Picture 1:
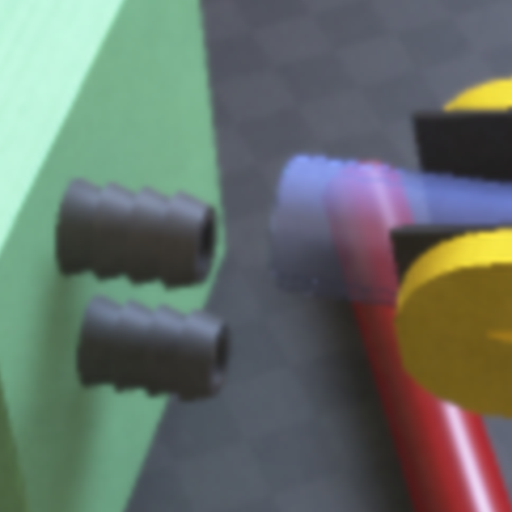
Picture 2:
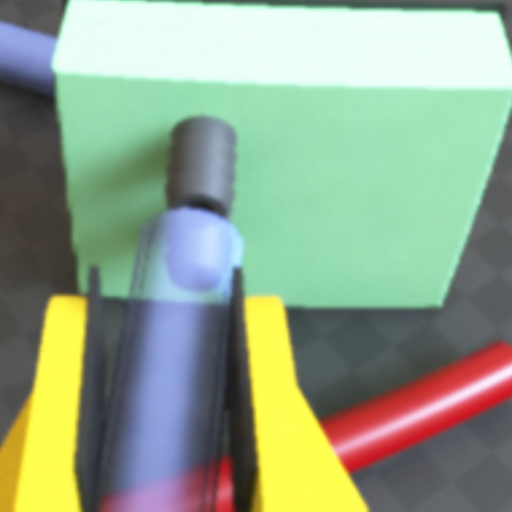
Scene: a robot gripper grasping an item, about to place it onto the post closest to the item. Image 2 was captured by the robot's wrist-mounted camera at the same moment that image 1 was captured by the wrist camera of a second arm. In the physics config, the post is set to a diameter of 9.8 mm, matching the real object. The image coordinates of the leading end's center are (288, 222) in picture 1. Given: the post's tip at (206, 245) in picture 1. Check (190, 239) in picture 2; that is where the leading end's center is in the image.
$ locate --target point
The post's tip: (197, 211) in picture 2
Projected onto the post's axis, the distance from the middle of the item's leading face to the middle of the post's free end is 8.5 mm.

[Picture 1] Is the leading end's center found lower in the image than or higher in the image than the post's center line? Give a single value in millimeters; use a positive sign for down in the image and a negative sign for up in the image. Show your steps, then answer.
Leading end at (288, 222), post at (206, 245)
Gap along the axis ≈ 8.5 mm
Pushed straight on, it lands at (201, 211)
Its miss has a component of 33.1 px up in the image
Scale that way ≈ 10.51 px/mm
Offset = 33.1 / 10.51 = 3.1 mm
Answer: -3.1
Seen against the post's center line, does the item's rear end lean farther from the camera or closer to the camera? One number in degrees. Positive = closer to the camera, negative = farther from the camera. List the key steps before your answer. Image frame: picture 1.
If it were straight, the item would be seen about 77° from end-on
It's seen about 75° from end-on
Its rear end leans 77 - 75 = 2° closer to the camera, so its leading end points farther from the camera
Answer: 2
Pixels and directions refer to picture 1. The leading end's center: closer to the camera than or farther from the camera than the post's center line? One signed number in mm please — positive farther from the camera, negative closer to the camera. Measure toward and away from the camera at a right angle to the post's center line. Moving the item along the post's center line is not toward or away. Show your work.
Picture 1: leading end at (288, 222), post at (206, 245)
Picture 2: leading end at (190, 239), post at (197, 211)
Let g be the gap along the axis, d the offset away from picture 1's camera, and s the offset downward in picture 1
s ≈ -3.1 mm
In picture 1 it looks 7.2 mm out along the axis: 0.97 g + 0.25 d = 7.2
In picture 2 it looks -0.6 mm across the axis (right is positive): 0.73 d - 0.68 s = -0.6
Solving: g = 8.4 mm, d = -3.7 mm
Answer: -3.7
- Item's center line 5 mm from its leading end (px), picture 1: (339, 230)
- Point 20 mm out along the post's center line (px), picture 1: (410, 273)
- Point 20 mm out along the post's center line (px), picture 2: (187, 337)
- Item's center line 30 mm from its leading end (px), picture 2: (159, 454)
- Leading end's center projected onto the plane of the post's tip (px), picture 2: (195, 188)
